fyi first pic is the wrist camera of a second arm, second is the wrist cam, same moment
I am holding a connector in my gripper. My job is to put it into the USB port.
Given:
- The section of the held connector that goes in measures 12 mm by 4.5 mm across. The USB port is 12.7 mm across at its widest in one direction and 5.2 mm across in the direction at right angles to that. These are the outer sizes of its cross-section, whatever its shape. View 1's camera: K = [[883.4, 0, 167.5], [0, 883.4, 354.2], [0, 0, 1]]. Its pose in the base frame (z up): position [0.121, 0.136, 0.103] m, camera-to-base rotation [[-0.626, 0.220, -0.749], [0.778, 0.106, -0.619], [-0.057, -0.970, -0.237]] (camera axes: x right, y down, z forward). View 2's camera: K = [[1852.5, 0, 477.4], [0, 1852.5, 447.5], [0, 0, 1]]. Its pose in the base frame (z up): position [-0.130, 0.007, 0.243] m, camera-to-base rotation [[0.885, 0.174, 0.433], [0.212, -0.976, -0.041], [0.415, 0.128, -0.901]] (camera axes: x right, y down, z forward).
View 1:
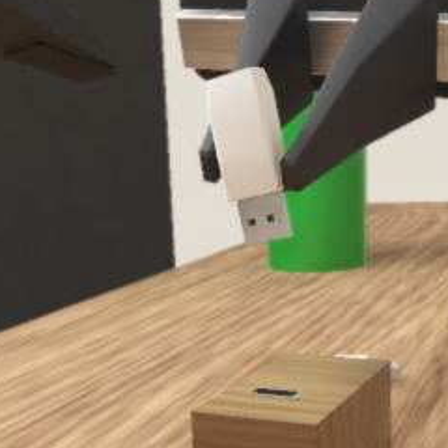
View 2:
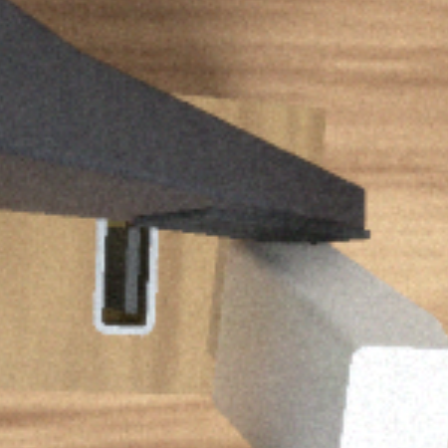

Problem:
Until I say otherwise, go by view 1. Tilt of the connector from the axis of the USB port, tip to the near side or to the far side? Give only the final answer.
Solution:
Near side
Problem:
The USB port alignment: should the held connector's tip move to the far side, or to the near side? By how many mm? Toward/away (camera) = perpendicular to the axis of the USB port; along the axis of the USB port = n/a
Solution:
0.1 mm to the near side
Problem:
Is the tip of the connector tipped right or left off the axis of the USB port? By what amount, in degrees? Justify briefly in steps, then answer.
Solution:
Tip at (269, 240)
30 mm back along its center line: (245, 127)
If it were straight, that would be at (265, 123)
The difference has a component of 20.0 px left
At about 3.9 px/mm, that's 20.0 / 3.9 = 5.1 mm
Its rear end leans asin(5.1 / 30) = 10° that way, so its tip points right
=> 10 degrees right
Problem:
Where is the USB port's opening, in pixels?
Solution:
(274, 392)
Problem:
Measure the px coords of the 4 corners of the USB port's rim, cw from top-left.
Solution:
(249, 392), (257, 387), (299, 391), (292, 397)
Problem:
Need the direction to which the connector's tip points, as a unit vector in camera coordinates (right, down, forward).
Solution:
[0.22, 0.97, 0.13]
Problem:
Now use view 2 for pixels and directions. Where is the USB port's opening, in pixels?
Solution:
(126, 270)
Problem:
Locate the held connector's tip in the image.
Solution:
(235, 292)
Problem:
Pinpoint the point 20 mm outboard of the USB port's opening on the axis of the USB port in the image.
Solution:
(173, 278)
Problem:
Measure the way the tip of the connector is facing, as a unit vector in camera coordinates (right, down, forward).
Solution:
[-0.39, -0.31, 0.87]
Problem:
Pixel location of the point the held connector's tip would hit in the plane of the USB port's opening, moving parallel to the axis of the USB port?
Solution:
(126, 273)
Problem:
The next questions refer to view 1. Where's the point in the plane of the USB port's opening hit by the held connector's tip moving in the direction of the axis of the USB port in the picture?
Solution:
(273, 392)
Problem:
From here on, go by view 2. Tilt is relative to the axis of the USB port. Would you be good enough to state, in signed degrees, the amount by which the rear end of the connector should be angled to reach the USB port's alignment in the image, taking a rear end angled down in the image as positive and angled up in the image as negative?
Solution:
-11°
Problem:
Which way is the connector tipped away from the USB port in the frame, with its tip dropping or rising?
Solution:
rising
